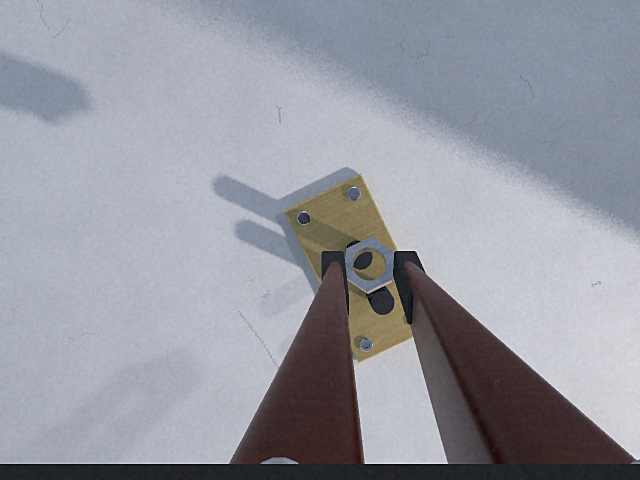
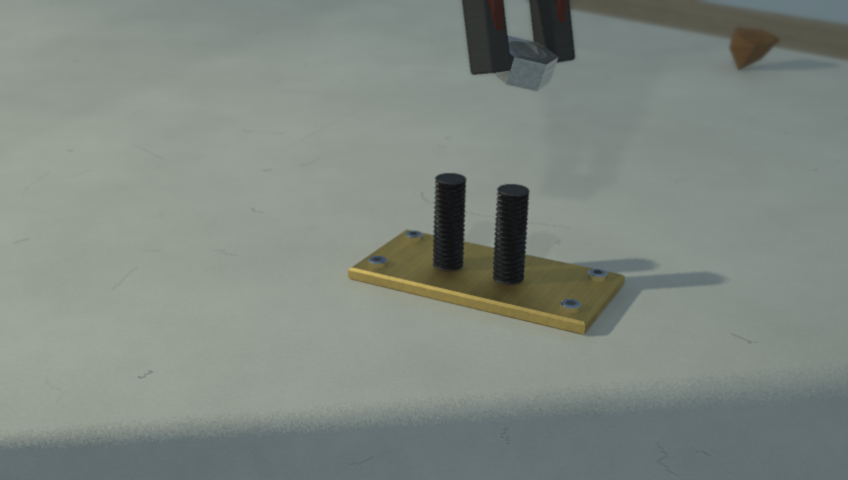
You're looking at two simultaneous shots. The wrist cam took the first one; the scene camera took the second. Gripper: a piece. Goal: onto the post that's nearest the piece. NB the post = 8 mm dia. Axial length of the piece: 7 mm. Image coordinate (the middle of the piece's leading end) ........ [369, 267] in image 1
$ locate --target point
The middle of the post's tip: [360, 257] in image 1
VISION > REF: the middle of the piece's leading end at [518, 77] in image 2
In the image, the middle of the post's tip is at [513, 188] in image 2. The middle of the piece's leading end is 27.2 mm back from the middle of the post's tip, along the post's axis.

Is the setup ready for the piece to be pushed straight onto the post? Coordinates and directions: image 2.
Not yet. Swing the piece's back end 14° left and 8° away from the camera, pivoting on its leading end. Then push it straight on.
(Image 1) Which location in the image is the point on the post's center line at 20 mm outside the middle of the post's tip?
[365, 265]
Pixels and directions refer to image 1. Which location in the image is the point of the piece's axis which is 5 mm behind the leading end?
[369, 264]
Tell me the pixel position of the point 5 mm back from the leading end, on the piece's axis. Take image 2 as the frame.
[524, 57]
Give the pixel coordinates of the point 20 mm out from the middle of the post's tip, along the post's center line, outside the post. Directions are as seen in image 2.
[517, 107]
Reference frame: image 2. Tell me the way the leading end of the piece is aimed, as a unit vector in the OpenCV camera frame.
[-0.25, 0.82, 0.52]
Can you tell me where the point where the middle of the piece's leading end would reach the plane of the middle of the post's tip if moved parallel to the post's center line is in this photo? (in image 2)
[512, 189]
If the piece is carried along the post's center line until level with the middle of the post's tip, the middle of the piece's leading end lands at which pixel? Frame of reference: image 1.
[362, 257]
